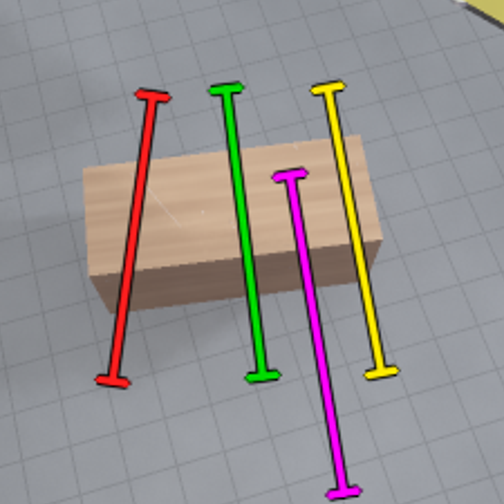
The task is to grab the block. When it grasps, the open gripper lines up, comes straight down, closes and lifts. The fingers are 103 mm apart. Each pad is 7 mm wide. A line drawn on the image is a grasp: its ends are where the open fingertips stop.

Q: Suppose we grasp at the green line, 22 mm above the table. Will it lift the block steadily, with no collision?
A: Yes
